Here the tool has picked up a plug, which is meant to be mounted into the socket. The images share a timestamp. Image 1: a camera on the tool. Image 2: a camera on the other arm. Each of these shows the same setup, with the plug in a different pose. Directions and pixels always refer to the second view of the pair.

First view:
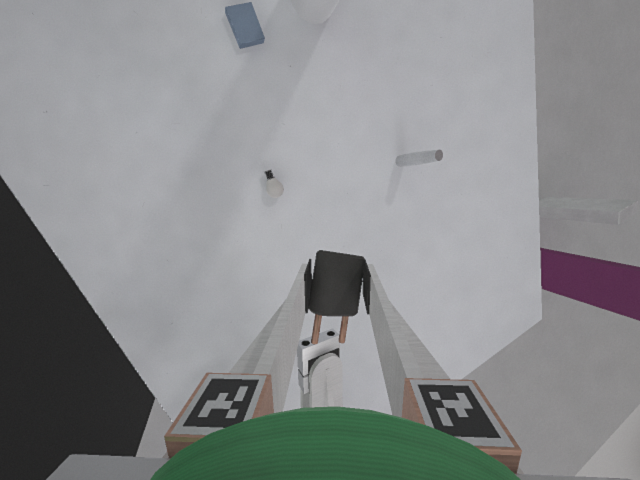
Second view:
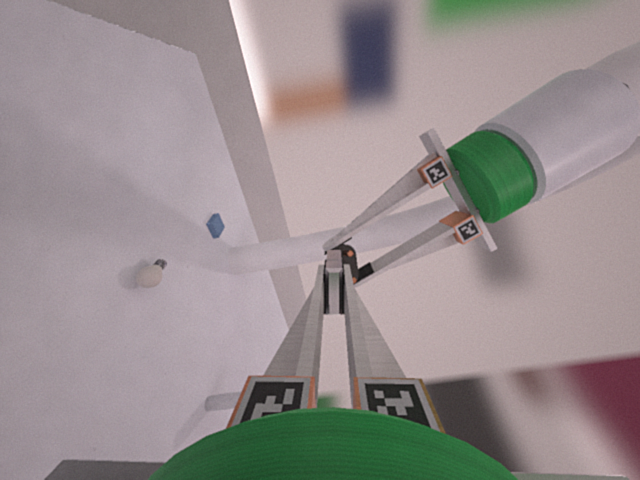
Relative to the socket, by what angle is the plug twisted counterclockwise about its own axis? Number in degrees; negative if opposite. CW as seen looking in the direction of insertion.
-5
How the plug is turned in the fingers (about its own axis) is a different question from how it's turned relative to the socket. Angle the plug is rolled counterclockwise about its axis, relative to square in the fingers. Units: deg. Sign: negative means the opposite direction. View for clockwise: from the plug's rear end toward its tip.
29
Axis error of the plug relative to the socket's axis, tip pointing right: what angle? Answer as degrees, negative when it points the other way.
11
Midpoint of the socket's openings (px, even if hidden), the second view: x=333, y=269

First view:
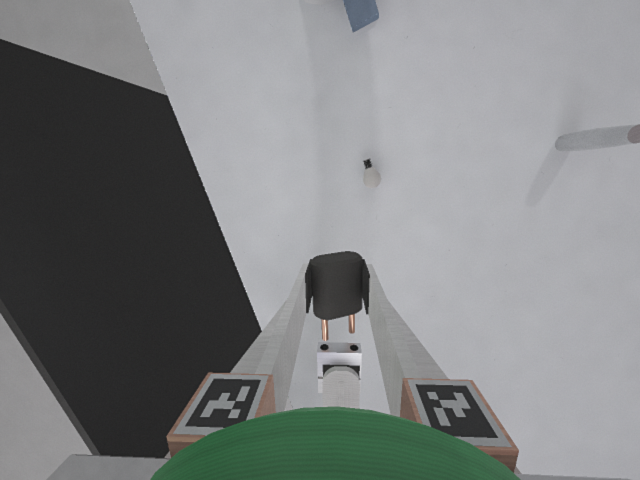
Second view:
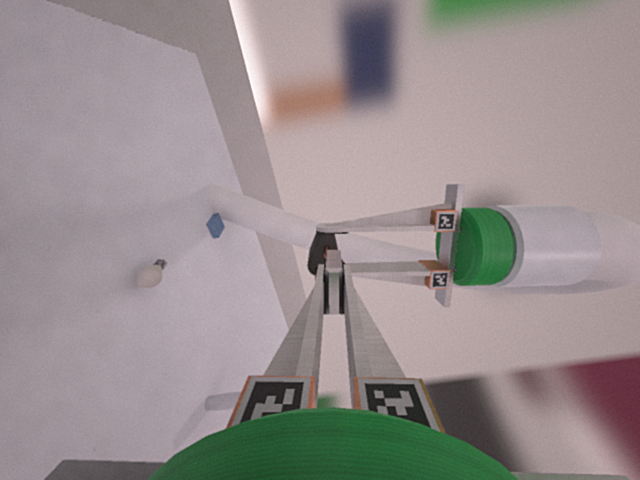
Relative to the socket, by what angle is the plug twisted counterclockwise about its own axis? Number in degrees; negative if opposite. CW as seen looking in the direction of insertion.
22
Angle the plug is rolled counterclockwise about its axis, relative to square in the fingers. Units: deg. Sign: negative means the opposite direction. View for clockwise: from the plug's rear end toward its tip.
22
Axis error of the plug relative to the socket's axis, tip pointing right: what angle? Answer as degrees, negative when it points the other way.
3
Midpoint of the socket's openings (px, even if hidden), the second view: x=333, y=269

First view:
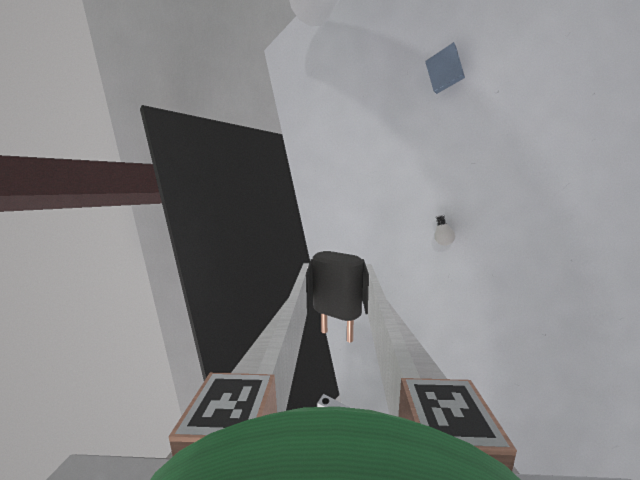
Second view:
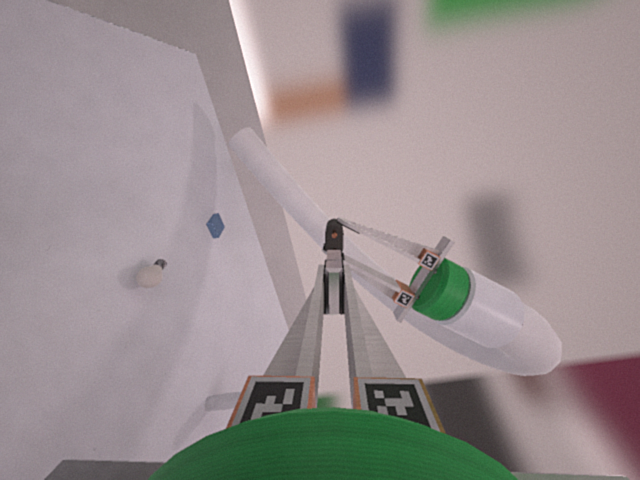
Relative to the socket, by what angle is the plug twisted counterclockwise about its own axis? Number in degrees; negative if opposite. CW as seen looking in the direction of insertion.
0
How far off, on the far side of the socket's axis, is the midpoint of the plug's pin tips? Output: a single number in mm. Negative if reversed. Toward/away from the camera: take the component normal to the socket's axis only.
0.0
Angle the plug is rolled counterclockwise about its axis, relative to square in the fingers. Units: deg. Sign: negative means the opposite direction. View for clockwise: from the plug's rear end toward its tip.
-28
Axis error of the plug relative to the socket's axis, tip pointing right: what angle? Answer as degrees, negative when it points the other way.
0
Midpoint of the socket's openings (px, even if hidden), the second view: x=333, y=269

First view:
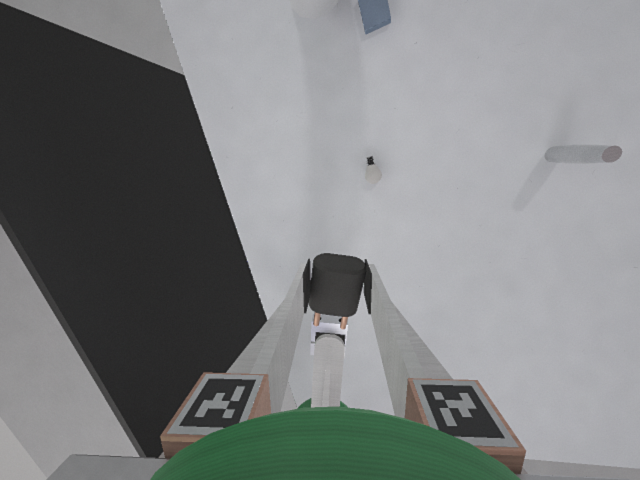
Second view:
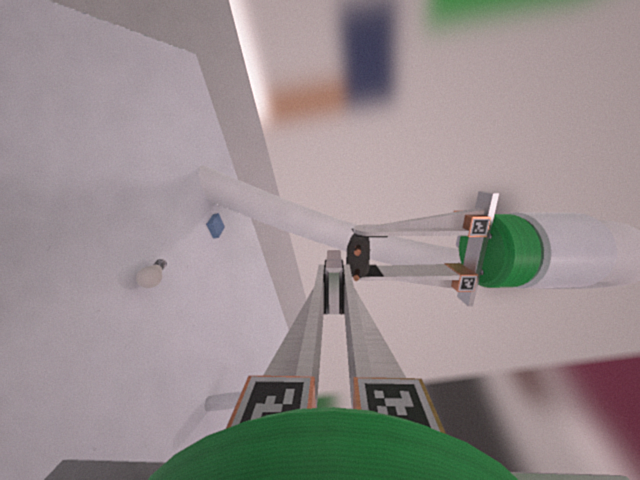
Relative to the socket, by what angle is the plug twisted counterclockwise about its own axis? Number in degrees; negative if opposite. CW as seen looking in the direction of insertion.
2
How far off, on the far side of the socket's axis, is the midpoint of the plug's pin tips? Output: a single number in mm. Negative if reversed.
2.4
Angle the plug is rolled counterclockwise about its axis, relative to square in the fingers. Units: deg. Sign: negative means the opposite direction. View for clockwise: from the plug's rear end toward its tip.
-1
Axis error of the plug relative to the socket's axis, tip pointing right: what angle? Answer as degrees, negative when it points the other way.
-7
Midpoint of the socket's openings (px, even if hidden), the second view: x=333, y=269

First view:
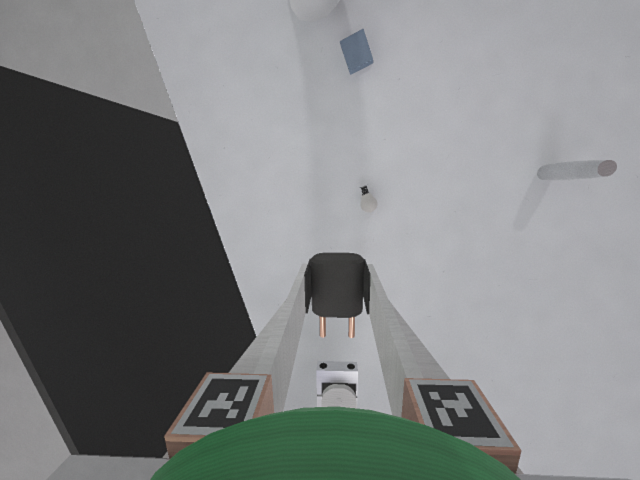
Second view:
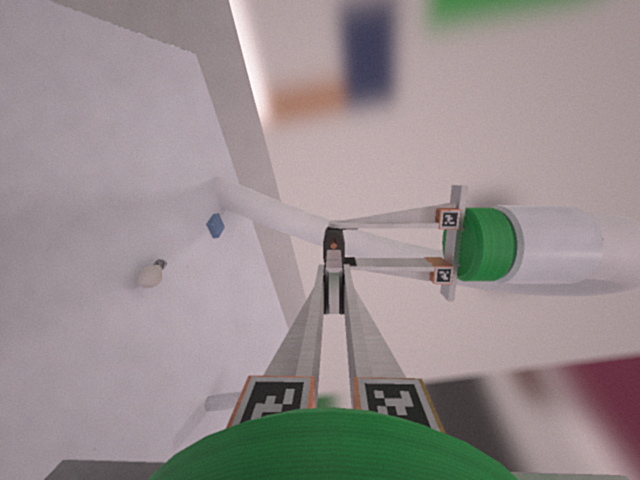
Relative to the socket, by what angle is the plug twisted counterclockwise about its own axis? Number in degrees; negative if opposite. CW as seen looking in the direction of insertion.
0
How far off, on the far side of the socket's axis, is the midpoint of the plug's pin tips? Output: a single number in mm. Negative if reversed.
0.0
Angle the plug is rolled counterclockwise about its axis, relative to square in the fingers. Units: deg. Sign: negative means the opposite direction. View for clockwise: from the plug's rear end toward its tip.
0
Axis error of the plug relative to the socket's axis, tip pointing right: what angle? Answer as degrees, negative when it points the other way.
0
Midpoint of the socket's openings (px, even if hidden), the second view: x=333, y=269

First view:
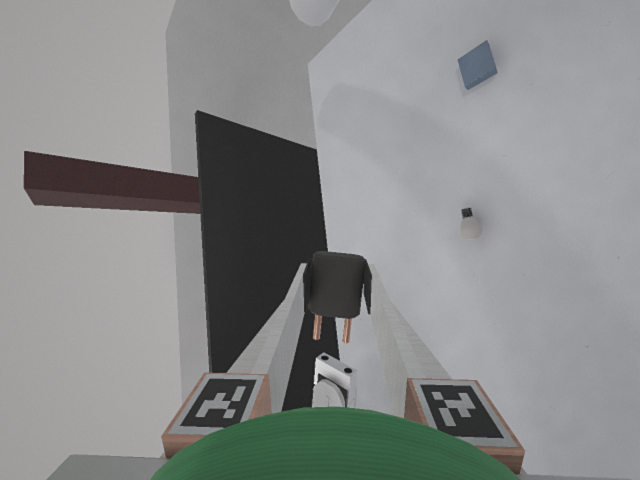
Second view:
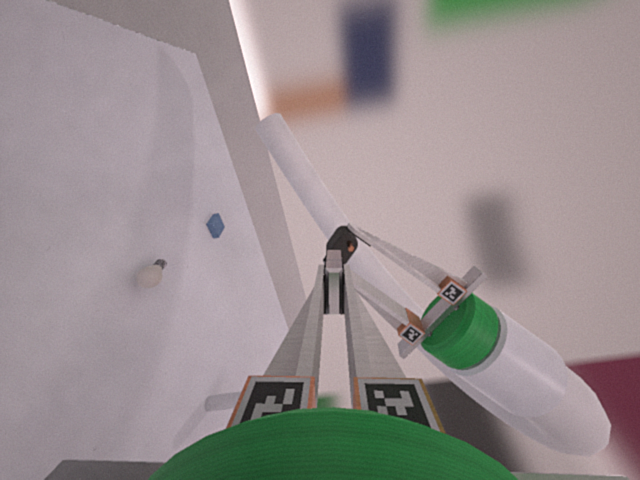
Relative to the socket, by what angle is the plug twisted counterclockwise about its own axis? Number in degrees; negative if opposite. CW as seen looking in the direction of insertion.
34
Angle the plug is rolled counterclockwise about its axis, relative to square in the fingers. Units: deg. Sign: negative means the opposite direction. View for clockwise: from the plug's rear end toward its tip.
0
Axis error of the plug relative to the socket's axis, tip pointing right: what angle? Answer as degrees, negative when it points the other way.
2
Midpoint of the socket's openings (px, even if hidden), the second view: x=333, y=269
